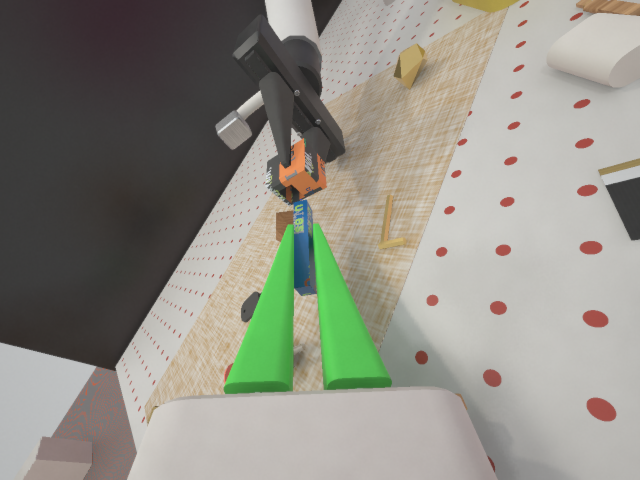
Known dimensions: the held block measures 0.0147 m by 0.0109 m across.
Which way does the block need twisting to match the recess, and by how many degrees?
Counterclockwise, 17°
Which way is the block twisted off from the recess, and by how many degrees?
Clockwise, 17°
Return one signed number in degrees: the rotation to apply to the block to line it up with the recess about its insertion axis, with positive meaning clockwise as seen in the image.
-17
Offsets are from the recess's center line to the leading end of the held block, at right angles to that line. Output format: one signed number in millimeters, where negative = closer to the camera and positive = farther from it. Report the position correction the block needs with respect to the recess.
-14
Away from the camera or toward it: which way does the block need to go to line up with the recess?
toward
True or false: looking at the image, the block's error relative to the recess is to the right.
True
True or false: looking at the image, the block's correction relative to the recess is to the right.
False
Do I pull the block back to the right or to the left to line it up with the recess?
left
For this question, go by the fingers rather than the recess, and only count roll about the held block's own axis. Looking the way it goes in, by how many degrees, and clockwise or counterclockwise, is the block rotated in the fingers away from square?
It's rotated 18° counterclockwise away from square.
